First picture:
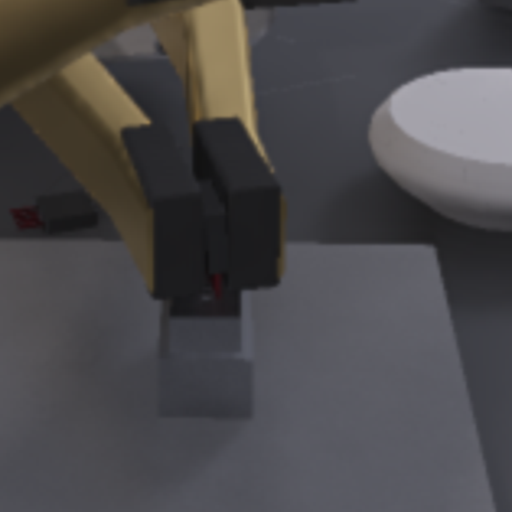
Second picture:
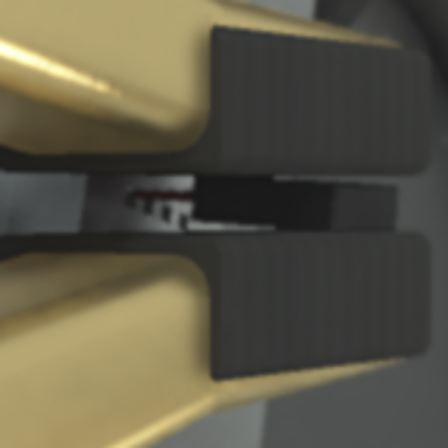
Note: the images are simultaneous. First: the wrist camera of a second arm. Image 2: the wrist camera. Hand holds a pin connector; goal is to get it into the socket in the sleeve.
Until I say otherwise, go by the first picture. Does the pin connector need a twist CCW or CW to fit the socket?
It needs a 14° twist CW.

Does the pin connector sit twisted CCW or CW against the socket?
It sits twisted 14° CCW.

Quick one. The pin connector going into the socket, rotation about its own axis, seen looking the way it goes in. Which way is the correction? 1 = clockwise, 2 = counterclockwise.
1

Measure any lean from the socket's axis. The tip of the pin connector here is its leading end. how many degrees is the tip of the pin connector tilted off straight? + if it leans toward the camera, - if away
-4°

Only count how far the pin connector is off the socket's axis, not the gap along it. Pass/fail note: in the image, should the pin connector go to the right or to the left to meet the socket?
To the left

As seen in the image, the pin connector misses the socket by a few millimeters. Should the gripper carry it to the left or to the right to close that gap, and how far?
To the left, 1.2 mm

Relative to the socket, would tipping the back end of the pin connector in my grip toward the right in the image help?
Yes

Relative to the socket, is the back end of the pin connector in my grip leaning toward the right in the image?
No

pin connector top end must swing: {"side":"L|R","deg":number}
{"side":"R","deg":3}
